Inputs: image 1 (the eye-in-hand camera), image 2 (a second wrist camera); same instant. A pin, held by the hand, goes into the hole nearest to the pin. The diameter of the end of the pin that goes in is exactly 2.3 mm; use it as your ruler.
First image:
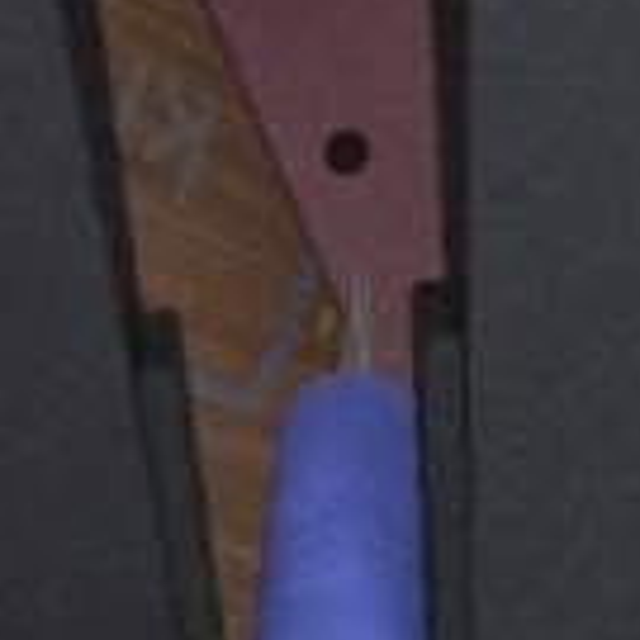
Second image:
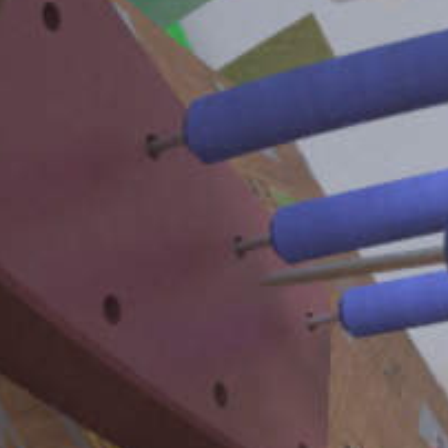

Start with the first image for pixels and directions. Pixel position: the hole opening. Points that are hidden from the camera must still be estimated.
x=347, y=152

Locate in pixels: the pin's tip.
x=361, y=269

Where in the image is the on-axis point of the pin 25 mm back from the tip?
x=354, y=399

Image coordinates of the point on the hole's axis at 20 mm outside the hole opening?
x=361, y=228

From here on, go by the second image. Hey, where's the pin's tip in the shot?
x=257, y=283

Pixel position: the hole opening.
x=112, y=309

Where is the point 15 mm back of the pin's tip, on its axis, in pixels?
x=349, y=268

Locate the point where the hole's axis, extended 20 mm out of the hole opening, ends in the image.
x=214, y=285

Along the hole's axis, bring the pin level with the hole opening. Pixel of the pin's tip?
x=113, y=316

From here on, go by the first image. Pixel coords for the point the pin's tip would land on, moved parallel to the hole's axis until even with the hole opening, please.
x=342, y=161

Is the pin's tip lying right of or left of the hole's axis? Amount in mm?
0.6 mm left

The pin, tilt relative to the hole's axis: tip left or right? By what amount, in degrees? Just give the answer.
5° right

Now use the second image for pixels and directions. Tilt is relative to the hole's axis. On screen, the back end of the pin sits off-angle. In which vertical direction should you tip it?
Up
